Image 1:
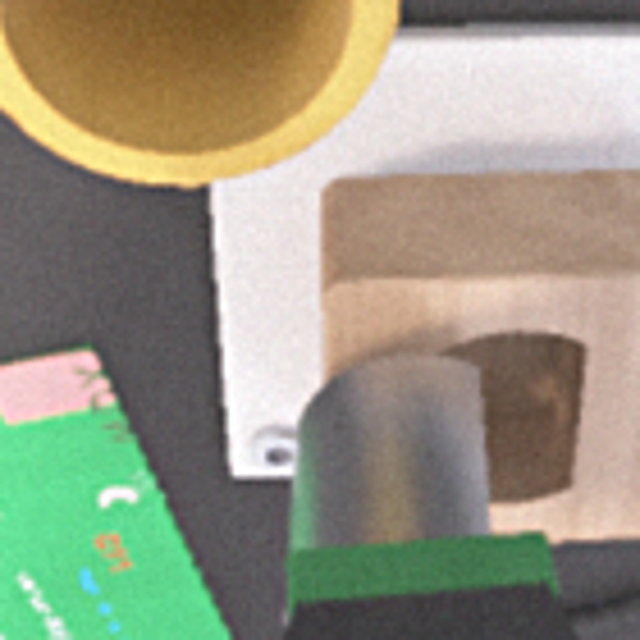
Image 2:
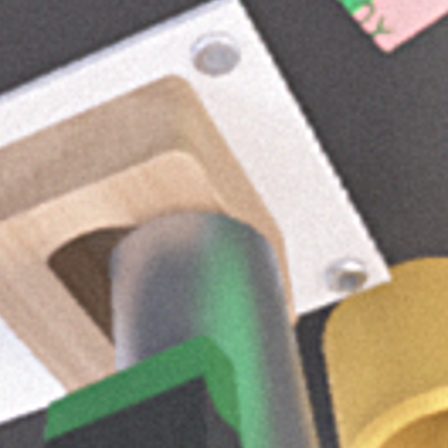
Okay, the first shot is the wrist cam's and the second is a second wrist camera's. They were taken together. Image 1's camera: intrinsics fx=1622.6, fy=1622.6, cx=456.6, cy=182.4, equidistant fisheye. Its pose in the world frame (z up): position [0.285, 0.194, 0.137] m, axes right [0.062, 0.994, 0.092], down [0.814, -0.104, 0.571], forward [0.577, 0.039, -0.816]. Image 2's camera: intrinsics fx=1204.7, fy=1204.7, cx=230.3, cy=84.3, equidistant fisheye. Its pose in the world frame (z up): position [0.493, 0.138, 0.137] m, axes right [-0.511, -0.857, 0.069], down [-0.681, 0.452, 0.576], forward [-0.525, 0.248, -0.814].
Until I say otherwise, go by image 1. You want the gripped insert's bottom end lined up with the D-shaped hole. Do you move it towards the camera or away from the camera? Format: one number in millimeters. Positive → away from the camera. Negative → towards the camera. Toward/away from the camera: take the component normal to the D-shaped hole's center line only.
+1.4
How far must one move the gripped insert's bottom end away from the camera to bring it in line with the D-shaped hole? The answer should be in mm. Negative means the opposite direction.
+1.4
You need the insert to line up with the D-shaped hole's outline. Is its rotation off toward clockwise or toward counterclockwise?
It's off toward counterclockwise.
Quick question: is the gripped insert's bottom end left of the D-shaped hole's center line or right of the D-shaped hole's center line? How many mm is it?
left, 9.7 mm
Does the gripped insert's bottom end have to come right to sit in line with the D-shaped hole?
yes
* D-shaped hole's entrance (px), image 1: (510, 422)
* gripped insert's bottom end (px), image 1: (413, 443)
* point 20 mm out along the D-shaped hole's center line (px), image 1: (536, 572)
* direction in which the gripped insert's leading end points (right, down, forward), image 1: [-0.04, -0.57, 0.82]
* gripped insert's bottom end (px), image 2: (191, 279)
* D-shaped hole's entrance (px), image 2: (126, 290)
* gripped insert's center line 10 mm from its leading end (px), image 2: (199, 333)
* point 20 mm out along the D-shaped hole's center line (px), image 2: (126, 404)
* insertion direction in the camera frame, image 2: [-0.07, -0.58, 0.81]
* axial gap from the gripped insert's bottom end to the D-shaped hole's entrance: 2.6 mm
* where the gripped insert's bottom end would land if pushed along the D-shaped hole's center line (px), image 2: (191, 266)
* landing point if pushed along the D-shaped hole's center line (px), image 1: (411, 425)
